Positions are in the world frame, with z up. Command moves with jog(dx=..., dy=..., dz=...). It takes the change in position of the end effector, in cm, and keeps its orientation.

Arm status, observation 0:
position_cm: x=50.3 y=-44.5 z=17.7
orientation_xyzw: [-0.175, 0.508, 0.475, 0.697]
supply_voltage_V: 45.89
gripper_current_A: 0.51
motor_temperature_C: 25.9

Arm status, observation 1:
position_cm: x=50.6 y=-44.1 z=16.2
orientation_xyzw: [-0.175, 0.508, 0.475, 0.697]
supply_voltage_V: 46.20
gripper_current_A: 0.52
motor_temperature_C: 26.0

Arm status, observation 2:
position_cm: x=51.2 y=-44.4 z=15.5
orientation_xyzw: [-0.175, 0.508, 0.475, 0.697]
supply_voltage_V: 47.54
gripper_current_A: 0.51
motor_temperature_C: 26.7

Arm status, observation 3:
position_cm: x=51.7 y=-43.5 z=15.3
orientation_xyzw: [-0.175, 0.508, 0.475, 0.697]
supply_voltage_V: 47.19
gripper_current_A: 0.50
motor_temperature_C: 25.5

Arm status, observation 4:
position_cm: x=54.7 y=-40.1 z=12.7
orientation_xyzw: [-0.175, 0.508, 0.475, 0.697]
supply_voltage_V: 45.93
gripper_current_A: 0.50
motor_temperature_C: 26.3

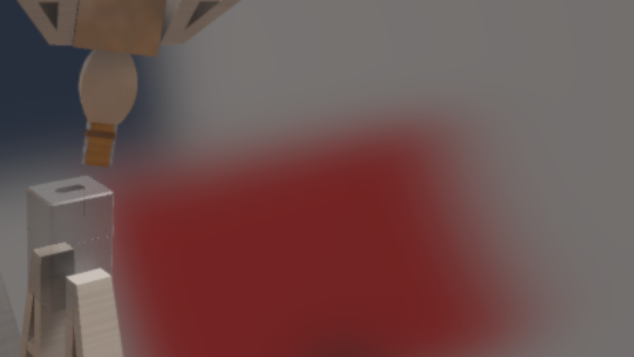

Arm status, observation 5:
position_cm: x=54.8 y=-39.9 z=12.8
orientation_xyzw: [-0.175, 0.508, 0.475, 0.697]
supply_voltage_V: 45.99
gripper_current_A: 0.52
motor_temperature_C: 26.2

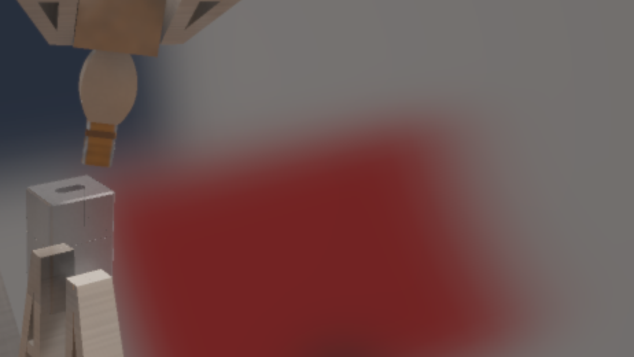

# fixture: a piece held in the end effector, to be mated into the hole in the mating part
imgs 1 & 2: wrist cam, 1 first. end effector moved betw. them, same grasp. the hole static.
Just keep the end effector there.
jog(dx=0.0, dy=0.0, dz=0.0)
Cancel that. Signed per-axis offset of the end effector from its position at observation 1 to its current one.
x=4.2 y=4.2 z=-3.4
